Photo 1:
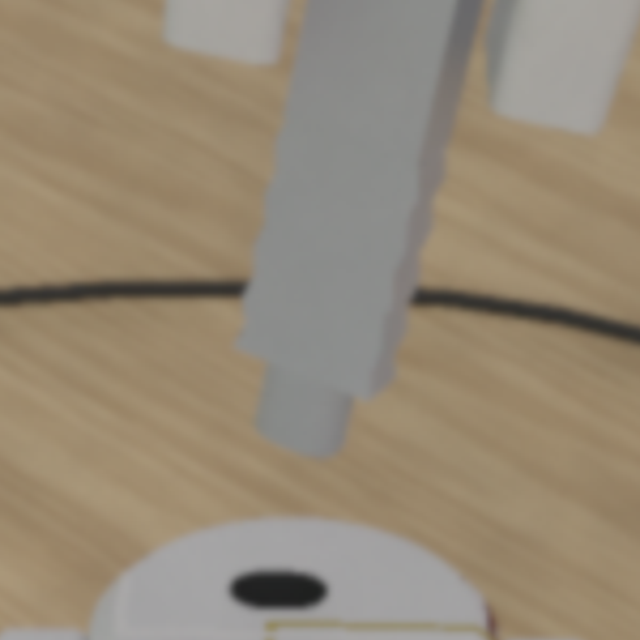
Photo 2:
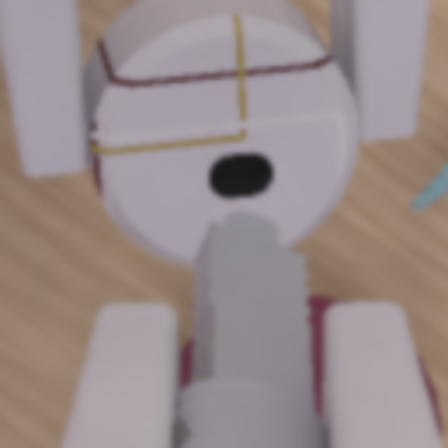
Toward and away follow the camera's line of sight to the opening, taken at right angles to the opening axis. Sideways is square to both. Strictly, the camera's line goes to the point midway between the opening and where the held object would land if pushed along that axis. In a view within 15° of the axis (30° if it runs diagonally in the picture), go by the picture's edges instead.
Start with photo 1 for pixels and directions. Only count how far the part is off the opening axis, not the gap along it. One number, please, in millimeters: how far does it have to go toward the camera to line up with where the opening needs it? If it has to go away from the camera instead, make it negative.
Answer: +1.0 mm
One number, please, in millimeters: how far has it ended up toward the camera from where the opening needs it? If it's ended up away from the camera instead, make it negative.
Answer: -1.0 mm
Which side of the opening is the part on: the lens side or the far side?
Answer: the far side
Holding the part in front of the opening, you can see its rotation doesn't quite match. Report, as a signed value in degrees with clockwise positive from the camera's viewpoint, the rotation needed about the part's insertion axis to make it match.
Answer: -24.8 degrees
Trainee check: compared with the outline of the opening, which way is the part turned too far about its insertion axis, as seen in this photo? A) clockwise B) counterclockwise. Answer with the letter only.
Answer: A
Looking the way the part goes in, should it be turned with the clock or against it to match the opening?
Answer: Against it
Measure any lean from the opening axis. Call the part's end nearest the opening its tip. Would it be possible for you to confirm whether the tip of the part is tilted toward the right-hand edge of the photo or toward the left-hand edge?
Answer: It is tilted toward the left-hand edge.
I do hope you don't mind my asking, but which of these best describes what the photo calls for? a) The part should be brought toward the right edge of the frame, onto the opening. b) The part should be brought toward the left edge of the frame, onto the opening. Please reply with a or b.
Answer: b
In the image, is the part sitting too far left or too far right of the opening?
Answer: Right
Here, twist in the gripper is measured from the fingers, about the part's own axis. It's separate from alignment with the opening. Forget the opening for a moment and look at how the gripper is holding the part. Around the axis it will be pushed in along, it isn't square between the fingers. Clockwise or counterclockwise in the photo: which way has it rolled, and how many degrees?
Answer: clockwise, 23.0 degrees
